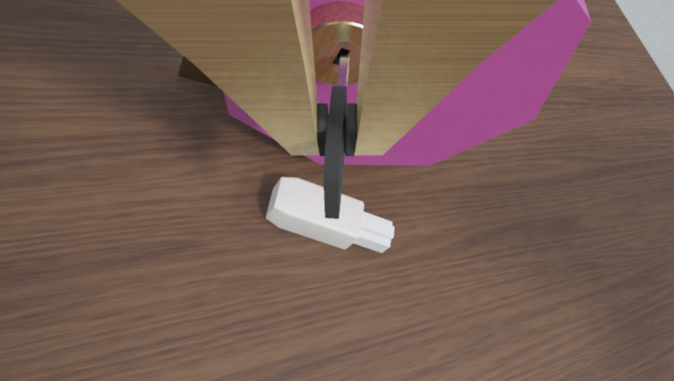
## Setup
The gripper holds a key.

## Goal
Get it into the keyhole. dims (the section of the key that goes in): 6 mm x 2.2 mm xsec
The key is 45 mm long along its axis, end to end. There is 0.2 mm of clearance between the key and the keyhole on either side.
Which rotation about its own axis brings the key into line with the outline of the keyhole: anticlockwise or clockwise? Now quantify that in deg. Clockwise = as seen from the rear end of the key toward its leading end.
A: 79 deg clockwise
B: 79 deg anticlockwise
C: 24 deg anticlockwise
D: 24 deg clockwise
D
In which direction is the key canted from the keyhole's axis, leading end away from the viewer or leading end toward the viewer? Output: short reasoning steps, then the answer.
Leading end at [345, 58]
30 mm back along its center line: [336, 146]
If it were straight, that would be at [345, 150]
The difference has a component of 3.7 px toward the viewer
At about 2.34 px/mm, that's 3.7 / 2.34 = 1.6 mm
Its rear end leans asin(1.6 / 30) = 3° that way, so its leading end points away from the viewer
Answer: away
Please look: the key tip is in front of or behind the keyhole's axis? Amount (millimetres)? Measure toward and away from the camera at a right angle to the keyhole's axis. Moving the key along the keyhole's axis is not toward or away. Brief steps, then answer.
Leading end at [345, 58], keyhole at [341, 56]
Gap along the axis ≈ 2.6 mm
Pushed straight in, it lands at [344, 51]
Its miss has a component of 5.7 px toward the viewer
Scale that way ≈ 2.64 px/mm
Offset = 5.7 / 2.64 = 2.2 mm
Answer: 2.2 mm in front
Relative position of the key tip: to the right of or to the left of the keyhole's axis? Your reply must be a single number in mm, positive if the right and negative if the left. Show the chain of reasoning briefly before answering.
Leading end at [345, 58], keyhole at [341, 56]
Gap along the axis ≈ 2.6 mm
Pushed straight in, it lands at [344, 51]
Its miss has a component of 3.9 px to the right
Scale that way ≈ 3.66 px/mm
Offset = 3.9 / 3.66 = 1.1 mm
Answer: +1.1
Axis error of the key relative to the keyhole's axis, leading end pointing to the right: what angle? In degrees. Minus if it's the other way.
+4
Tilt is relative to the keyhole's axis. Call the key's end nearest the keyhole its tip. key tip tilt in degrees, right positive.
4
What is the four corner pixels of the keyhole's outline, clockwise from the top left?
[341, 47], [350, 50], [340, 65], [331, 63]
